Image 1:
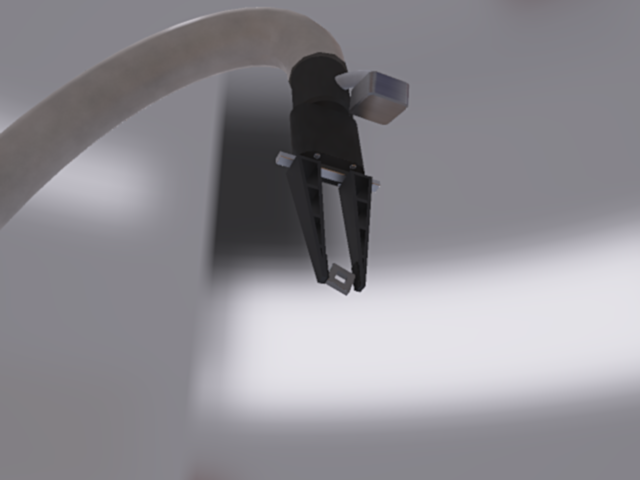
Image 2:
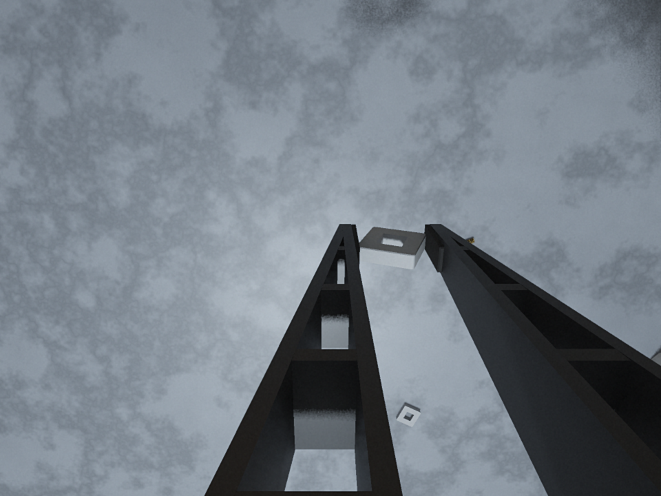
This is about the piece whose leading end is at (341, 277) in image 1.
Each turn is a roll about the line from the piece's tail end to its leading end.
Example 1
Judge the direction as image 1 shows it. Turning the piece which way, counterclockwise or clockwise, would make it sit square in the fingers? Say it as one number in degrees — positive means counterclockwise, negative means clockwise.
+22.8

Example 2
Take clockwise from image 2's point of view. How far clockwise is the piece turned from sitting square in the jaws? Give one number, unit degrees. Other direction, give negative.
+22.8
